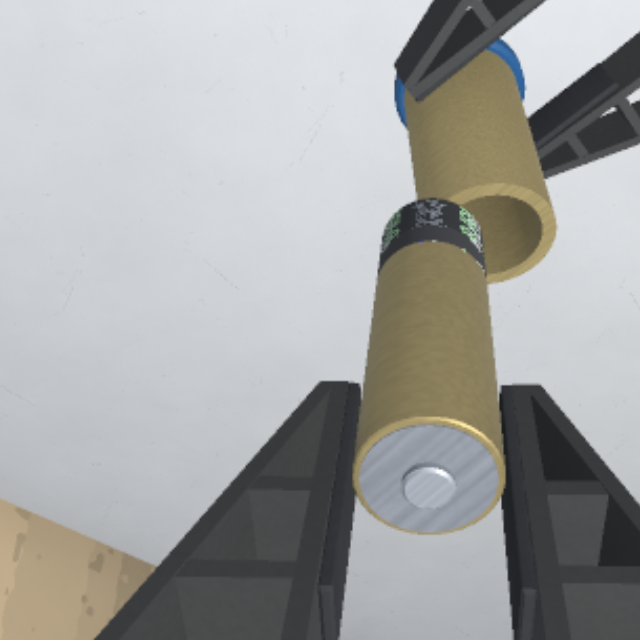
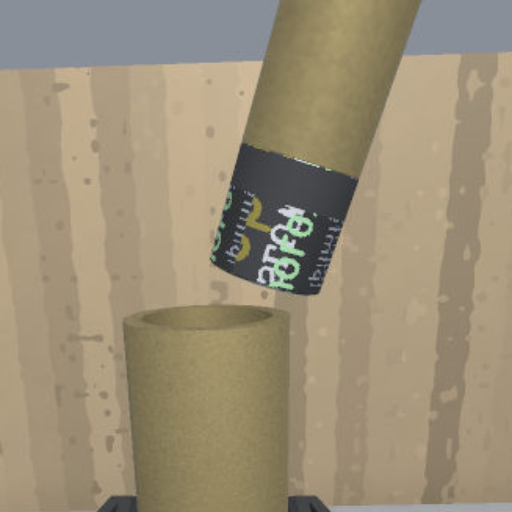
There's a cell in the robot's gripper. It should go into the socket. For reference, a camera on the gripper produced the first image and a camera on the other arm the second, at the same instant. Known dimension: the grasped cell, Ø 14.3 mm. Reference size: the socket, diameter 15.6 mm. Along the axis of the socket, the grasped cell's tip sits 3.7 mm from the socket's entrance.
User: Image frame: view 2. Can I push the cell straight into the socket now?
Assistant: No. Swing the cell's tail end 18° left and 5° away from the camera, pivoting on its leading end. Move the cell 7.1 mm left and 5.9 mm toward the camera. Then push it straight in.
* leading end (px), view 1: x=432, y=244
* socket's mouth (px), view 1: x=489, y=236
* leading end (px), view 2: x=264, y=277
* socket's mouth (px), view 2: x=206, y=316
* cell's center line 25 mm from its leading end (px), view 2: x=334, y=51
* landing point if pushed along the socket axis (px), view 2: x=264, y=307
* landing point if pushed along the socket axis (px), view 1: x=429, y=227
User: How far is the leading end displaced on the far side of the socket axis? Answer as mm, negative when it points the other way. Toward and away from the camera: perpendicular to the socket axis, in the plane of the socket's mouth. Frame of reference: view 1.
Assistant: -4.0
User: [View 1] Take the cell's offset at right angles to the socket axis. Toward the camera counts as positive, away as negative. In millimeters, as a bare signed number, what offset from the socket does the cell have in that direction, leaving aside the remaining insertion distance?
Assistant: 4.0
